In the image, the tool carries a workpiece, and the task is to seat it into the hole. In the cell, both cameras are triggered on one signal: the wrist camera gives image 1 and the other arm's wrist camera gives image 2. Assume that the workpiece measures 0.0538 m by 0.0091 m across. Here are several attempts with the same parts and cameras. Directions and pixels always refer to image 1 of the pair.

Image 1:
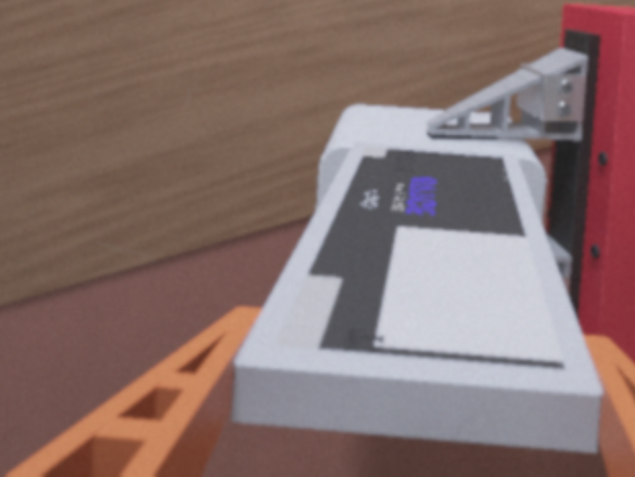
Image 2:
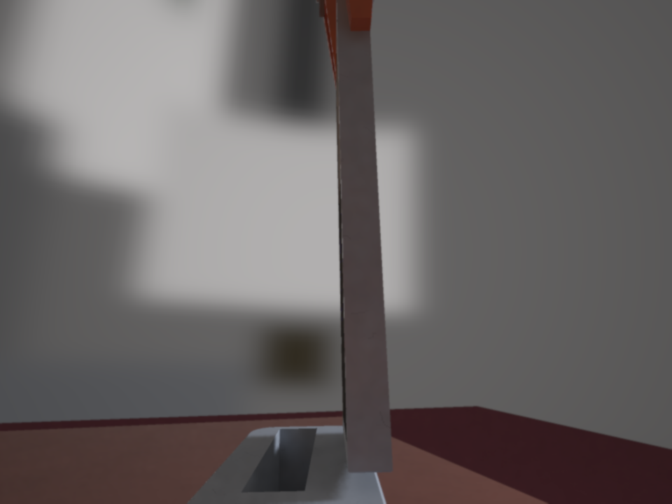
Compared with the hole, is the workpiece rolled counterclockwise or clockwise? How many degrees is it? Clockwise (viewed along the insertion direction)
0 degrees

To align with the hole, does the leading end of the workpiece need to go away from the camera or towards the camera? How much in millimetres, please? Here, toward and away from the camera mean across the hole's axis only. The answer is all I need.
Away, 19.2 mm

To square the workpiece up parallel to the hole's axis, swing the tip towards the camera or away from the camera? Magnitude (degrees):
0 degrees

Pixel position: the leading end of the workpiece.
[434, 161]

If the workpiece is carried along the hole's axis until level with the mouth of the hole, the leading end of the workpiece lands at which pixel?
[433, 158]

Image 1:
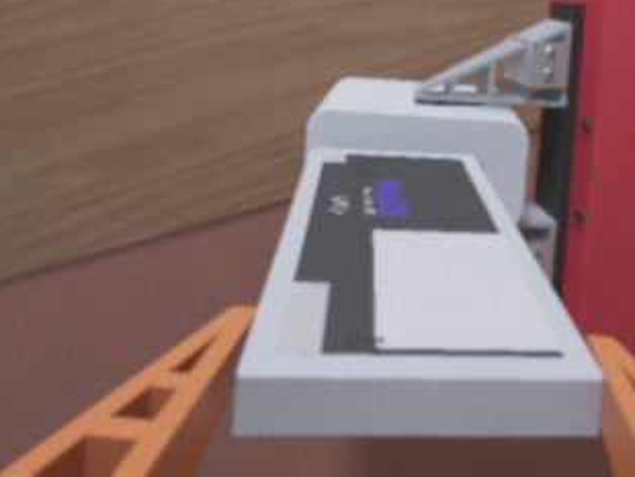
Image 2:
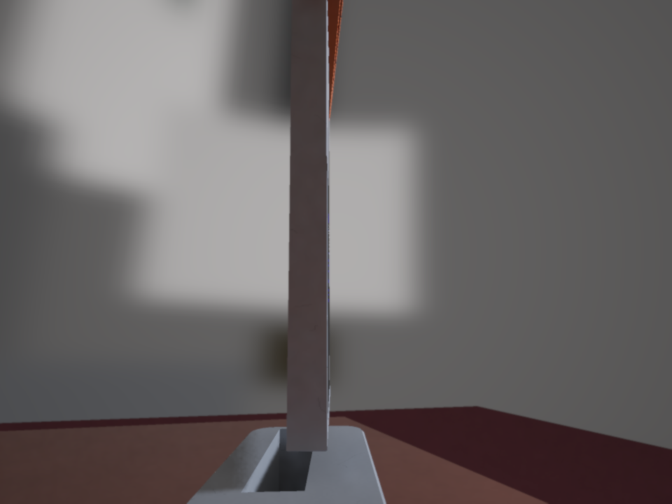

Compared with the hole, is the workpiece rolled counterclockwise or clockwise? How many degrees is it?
0 degrees

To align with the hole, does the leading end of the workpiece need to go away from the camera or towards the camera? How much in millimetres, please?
Away, 6.6 mm

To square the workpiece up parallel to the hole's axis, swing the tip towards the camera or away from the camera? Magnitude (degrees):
Towards, 1 degree

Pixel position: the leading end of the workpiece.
[392, 165]

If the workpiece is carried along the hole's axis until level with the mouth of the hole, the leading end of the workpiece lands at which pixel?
[393, 158]

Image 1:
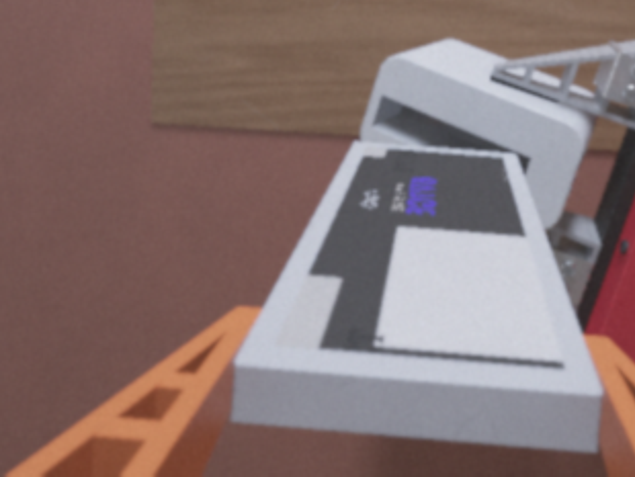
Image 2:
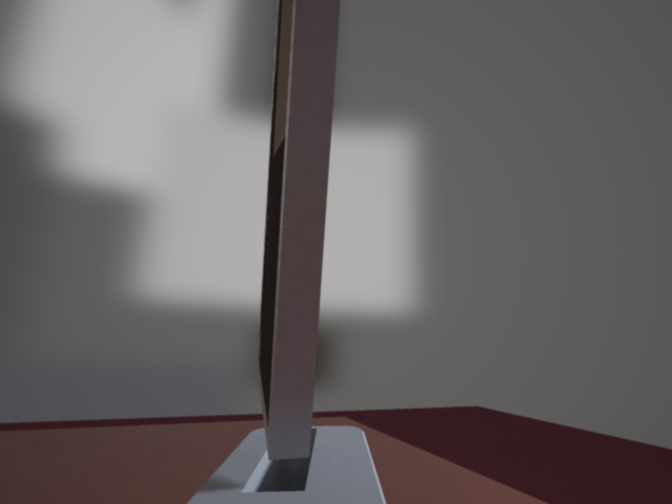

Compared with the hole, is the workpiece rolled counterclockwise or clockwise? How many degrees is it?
Counterclockwise, 14 degrees

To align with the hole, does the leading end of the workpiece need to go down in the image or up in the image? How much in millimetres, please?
Up, 3.3 mm

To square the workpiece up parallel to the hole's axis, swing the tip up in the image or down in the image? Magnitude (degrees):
Down, 1 degree

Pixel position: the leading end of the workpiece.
[434, 161]

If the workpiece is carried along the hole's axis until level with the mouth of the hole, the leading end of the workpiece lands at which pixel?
[445, 151]
